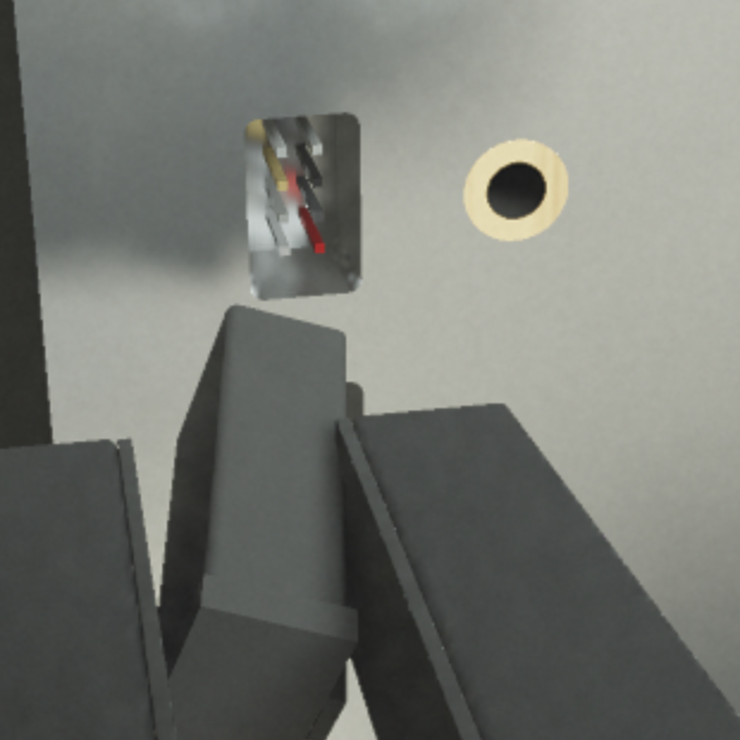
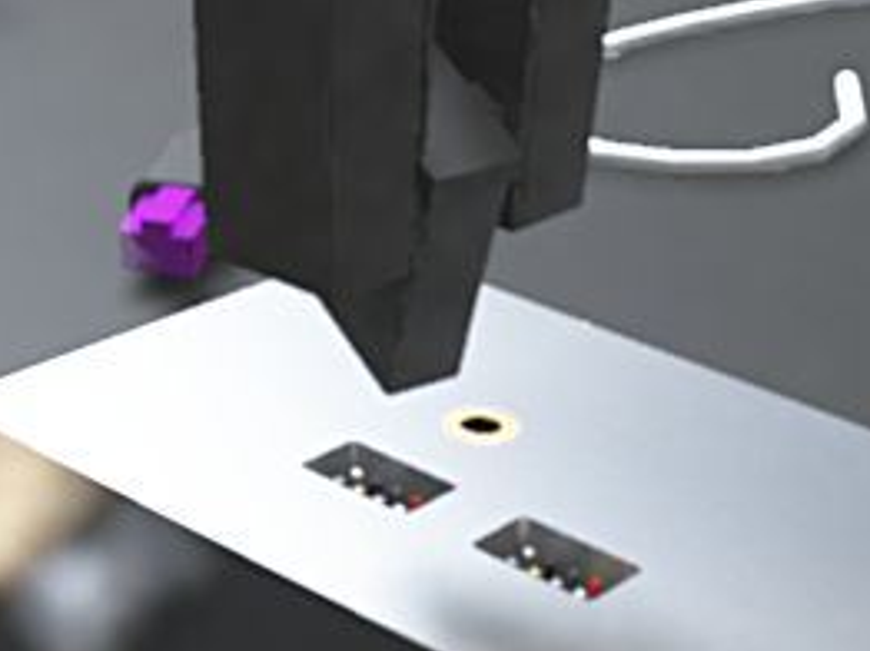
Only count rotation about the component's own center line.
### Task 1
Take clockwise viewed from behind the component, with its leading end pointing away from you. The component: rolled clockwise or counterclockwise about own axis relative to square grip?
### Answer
Clockwise
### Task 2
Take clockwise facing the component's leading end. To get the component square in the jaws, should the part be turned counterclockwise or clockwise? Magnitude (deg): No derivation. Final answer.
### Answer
Clockwise, 16 degrees
